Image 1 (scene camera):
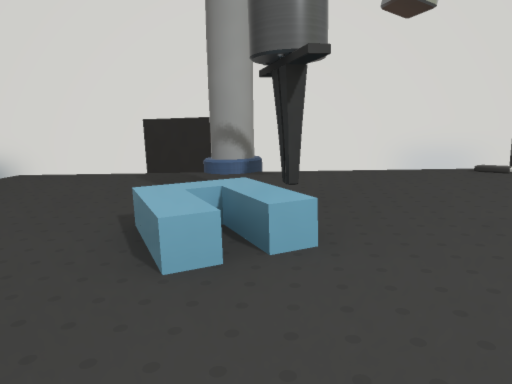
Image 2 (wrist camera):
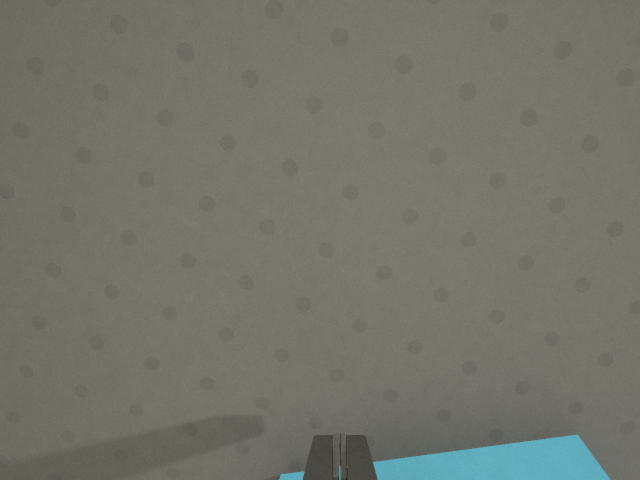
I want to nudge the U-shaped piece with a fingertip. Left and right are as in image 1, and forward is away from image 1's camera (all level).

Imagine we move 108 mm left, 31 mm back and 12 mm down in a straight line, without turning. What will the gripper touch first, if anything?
The U-shaped piece
